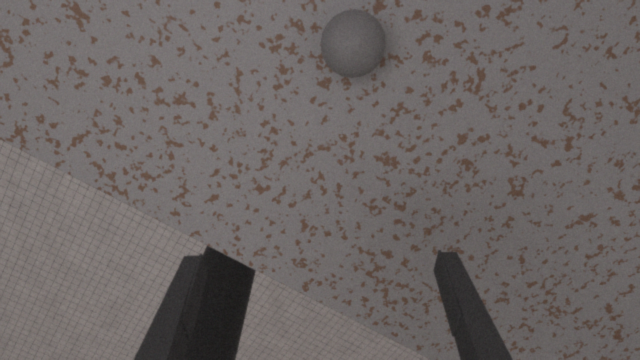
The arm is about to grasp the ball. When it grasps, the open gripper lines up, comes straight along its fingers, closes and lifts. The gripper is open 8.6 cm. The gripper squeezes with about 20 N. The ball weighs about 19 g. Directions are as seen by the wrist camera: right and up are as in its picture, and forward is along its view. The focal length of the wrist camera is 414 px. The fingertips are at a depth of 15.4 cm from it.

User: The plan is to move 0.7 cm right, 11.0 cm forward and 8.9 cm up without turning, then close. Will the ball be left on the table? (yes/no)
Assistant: yes
